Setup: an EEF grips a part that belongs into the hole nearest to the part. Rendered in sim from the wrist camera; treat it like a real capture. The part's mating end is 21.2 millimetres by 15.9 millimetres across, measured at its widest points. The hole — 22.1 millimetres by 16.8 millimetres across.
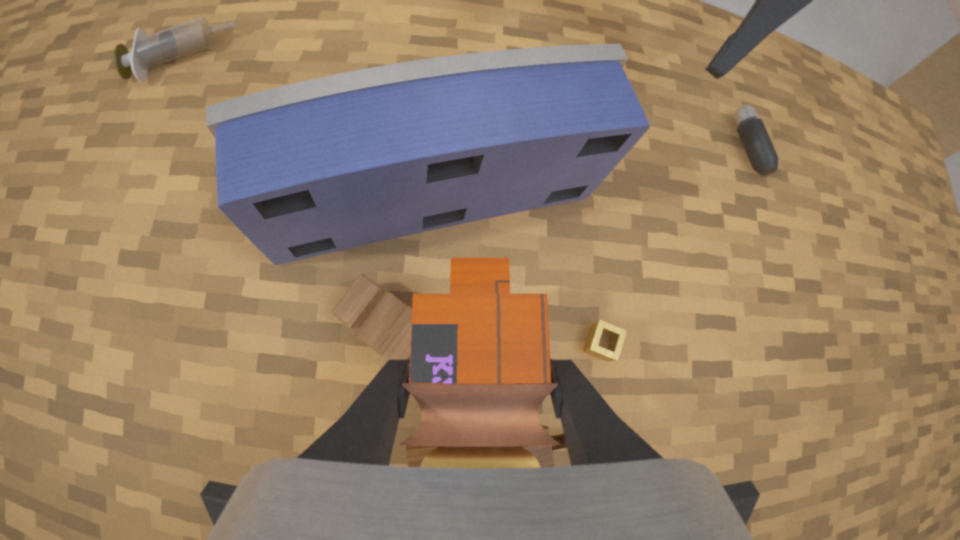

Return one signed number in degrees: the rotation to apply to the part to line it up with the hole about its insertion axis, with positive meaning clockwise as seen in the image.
7
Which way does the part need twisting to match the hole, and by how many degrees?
Clockwise, 7°
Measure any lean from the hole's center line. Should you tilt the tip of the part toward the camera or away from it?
toward
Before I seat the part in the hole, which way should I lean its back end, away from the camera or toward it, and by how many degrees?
Away from the camera, by 11 degrees.
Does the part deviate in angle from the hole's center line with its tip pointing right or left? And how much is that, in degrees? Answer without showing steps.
Right, 14°
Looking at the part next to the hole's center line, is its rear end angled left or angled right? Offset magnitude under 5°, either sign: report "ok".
Left
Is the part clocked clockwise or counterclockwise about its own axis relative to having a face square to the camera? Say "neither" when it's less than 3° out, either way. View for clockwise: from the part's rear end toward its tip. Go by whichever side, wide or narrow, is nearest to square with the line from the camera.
neither
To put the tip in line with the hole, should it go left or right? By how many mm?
Right, 0.5 mm
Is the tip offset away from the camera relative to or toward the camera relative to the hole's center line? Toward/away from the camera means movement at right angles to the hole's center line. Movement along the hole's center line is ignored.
Away
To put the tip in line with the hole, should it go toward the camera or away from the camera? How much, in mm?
Toward, 3.8 mm
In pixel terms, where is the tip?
[480, 265]
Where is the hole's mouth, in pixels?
[454, 169]
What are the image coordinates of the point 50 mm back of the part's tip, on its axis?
[480, 399]
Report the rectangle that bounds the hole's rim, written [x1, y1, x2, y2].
[426, 154, 484, 183]
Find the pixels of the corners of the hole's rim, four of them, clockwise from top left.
[427, 164], [484, 154], [478, 173], [426, 183]
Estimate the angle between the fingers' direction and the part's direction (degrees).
51°
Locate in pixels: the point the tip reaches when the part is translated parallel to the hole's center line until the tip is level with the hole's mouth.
[454, 173]
